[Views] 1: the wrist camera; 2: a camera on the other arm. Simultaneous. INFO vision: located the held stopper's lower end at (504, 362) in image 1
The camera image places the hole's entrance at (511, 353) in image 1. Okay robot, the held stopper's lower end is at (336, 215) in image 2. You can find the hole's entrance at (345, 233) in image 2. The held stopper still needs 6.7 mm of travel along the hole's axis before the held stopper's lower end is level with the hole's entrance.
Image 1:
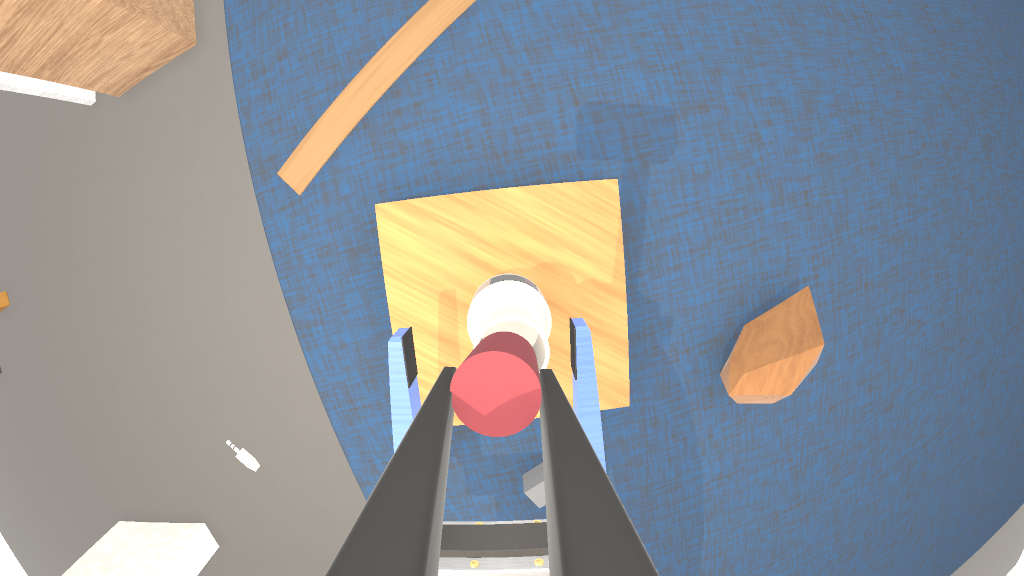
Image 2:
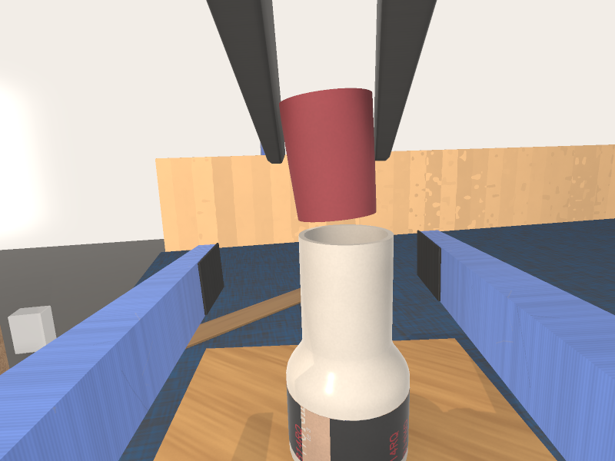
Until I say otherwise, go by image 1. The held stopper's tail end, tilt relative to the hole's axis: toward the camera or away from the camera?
Toward
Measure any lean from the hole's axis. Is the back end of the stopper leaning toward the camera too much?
Yes
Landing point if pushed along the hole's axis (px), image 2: (337, 234)
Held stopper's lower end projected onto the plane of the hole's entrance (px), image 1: (504, 357)
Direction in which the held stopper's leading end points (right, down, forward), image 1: [0.08, -0.12, 0.99]
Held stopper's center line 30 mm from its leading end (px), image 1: (497, 387)
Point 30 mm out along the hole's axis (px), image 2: (344, 144)
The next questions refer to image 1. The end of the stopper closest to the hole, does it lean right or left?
It leans right.
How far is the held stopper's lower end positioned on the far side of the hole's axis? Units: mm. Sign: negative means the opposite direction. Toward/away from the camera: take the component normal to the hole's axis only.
2
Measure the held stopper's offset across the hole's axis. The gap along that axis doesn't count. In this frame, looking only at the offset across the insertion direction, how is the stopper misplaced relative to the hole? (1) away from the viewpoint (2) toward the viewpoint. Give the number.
1
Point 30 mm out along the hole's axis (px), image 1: (513, 379)
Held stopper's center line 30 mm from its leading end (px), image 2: (327, 124)
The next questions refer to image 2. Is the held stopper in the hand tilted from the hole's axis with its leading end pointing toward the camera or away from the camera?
Toward
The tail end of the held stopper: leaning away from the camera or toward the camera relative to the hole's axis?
Away
